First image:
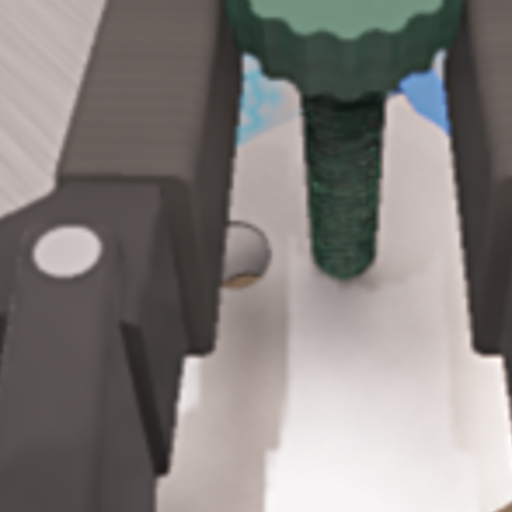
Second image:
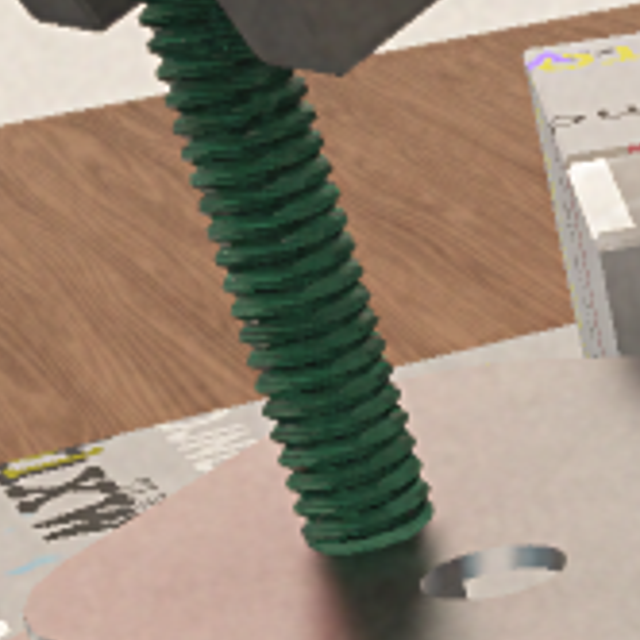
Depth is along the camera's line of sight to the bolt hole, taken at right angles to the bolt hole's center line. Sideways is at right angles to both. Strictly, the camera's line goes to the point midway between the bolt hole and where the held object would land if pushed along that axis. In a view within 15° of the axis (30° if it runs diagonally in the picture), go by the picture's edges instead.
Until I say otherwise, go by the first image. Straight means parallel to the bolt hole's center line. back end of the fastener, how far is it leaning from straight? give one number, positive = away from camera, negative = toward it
+4°

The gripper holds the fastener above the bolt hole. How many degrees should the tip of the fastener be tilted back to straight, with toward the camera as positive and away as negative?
-4°

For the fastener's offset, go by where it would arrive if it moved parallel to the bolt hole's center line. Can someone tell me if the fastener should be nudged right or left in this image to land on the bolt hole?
It should be nudged left.

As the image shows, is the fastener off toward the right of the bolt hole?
Yes

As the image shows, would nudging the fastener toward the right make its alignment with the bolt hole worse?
Yes
